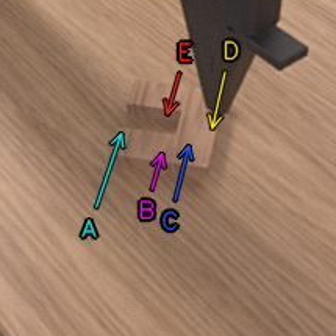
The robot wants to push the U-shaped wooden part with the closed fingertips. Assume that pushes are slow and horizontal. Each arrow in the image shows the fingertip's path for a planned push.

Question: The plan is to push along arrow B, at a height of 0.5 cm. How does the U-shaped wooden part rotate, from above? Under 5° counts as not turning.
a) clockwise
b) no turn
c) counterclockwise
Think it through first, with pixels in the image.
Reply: The push goes from (151, 189) to (161, 153).
In the image, it goes mostly up.
The center of mass is at (173, 127).
The push's line passes through the center of mass.
Pushing up, through the center of mass, slides it with almost no turn.
Answer: b
